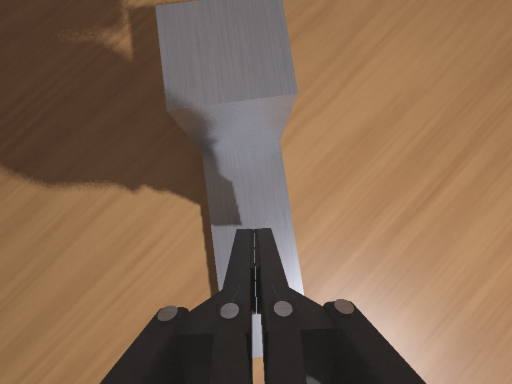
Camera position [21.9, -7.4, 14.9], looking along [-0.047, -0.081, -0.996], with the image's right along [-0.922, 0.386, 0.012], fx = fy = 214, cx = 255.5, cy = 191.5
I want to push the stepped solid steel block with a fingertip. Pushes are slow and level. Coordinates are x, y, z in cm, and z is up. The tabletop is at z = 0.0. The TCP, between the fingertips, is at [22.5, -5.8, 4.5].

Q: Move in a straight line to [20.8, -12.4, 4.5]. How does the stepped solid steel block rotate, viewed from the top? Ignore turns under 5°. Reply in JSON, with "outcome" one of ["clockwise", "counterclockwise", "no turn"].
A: {"outcome": "no turn"}

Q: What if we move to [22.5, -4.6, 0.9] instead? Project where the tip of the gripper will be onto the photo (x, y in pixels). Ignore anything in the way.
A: [261, 256]
